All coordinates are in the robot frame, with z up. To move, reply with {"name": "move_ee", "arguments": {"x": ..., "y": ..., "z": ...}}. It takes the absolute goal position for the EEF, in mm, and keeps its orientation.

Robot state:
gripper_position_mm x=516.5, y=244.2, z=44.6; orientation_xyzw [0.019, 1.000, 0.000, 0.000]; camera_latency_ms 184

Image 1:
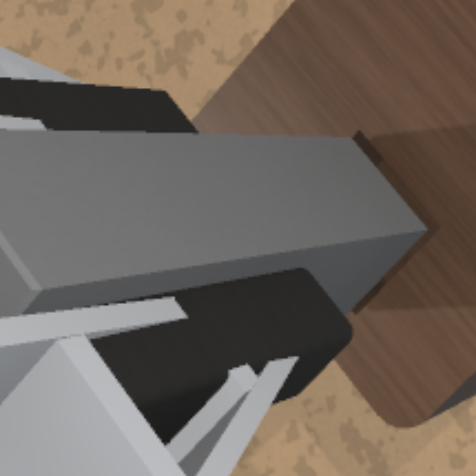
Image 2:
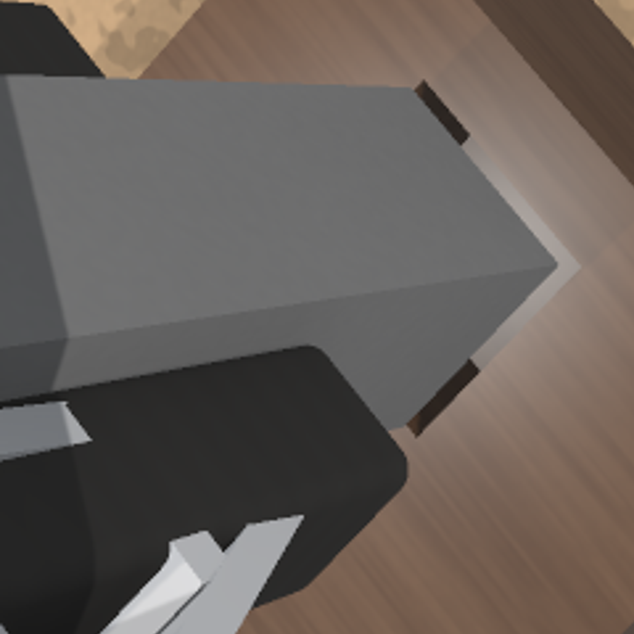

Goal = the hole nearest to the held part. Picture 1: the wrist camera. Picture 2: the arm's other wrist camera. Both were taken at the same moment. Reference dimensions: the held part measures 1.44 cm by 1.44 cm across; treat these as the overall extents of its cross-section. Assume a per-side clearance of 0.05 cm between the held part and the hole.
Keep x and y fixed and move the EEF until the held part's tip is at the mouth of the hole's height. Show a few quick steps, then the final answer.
Now at x=516.5, y=244.2, z=44.6
Move by x=0.0, y=0.0, z=-1.2
x: 516.5 + 0.0 = 516.5
y: 244.2 + 0.0 = 244.2
z: 44.6 - 1.2 = 43.4
Final answer: {"name": "move_ee", "arguments": {"x": 516.5, "y": 244.2, "z": 43.4}}
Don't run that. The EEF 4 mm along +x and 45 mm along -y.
{"name": "move_ee", "arguments": {"x": 520.5, "y": 199.2, "z": 44.6}}
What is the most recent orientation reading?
[0.019, 1.000, 0.000, 0.000]
